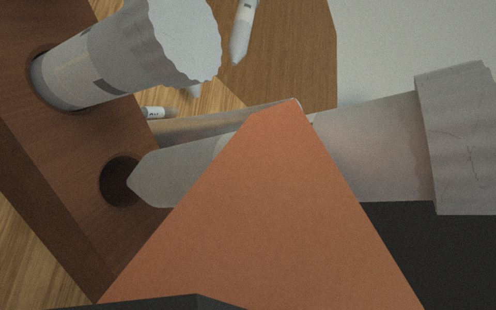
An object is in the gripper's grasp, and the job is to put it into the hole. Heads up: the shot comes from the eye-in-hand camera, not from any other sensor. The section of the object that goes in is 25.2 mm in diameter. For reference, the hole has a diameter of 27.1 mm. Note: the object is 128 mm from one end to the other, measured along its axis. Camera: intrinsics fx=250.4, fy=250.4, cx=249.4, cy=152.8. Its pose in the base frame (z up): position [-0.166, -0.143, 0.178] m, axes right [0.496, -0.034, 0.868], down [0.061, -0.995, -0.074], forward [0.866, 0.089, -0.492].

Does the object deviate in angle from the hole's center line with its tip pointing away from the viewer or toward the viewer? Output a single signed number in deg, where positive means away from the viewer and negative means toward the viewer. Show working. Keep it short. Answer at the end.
If it were straight, the object would be seen about 35° from end-on
It's seen about 31° from end-on
Its rear end leans 35 - 31 = 4° toward the viewer, so its tip points away from the viewer
Answer: 4

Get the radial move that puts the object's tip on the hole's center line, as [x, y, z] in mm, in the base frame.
[4.2, 0.3, 0.0]

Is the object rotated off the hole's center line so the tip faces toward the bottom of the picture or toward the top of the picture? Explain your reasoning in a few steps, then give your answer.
Tip at x=132, y=182
50 mm back along its center line: x=208, y=172
If it were straight, that would be at x=215, y=179
The difference has a component of 7.7 px toward the top of the picture
At about 2.63 px/mm, that's 7.7 / 2.63 = 2.9 mm
Its rear end leans asin(2.9 / 50) = 3° that way, so its tip points toward the bottom of the picture
Answer: down

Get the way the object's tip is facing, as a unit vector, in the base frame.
[0.07, -0.06, -1.00]

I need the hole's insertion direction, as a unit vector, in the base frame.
[0.00, 0.00, -1.00]

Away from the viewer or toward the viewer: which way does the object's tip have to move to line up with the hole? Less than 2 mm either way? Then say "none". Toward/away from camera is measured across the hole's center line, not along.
away

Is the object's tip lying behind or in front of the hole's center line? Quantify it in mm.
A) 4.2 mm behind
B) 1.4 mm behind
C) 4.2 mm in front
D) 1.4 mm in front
C
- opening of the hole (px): x=127, y=181
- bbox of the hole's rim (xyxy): [101, 155, 149, 208]
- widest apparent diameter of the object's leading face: 13 px
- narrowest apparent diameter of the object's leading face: 12 px
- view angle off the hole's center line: 34°
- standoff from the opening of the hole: 10.1 mm
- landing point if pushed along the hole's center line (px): x=119, y=182
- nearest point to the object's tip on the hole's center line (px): x=140, y=181
